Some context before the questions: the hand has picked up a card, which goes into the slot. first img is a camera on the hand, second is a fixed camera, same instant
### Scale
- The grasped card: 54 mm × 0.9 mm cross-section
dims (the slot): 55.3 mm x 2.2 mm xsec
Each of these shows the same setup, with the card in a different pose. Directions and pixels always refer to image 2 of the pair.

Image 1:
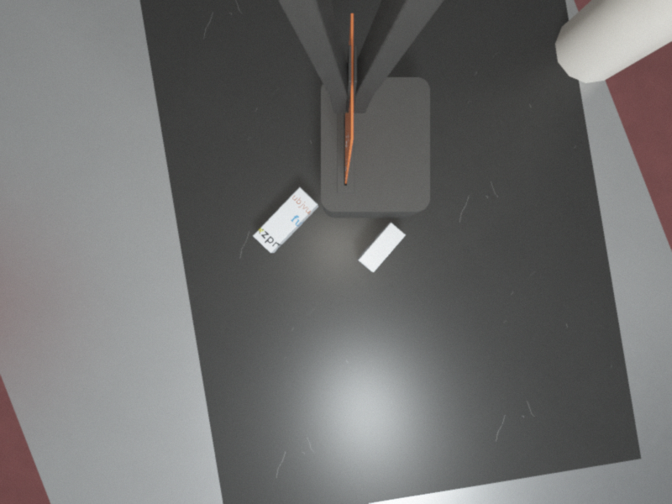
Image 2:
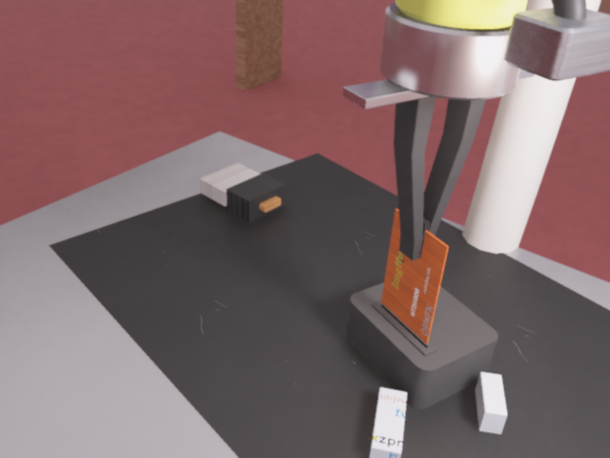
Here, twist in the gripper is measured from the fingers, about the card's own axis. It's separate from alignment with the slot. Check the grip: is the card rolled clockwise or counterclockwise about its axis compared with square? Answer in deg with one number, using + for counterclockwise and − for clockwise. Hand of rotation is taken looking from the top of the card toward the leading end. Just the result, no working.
0
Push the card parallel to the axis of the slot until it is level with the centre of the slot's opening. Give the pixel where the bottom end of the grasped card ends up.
(402,325)

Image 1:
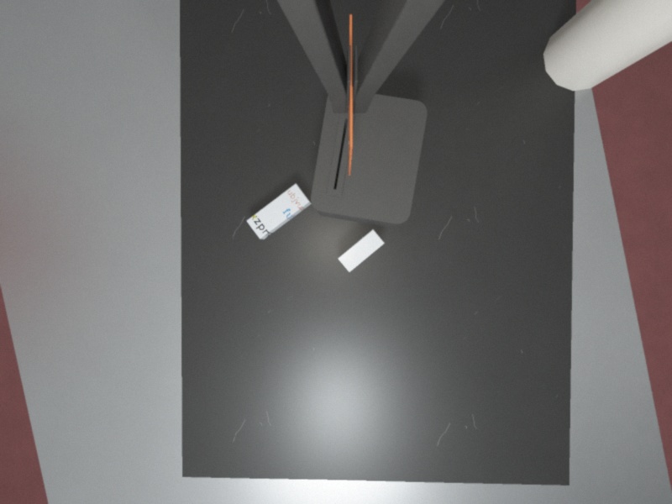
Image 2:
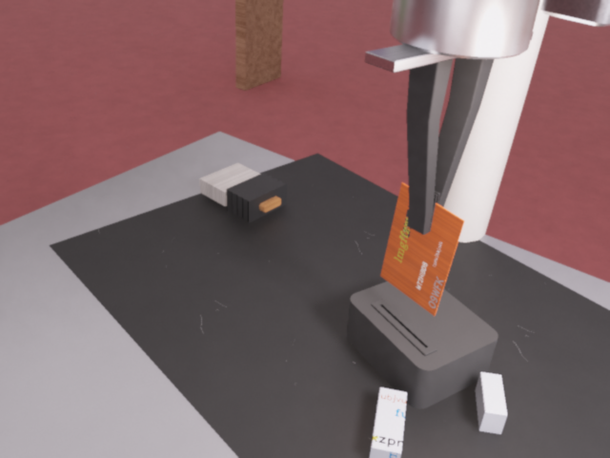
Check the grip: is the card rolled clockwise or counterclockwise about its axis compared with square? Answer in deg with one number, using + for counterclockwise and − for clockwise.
0
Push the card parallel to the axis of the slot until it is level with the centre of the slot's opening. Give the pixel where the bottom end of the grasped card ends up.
(402,317)
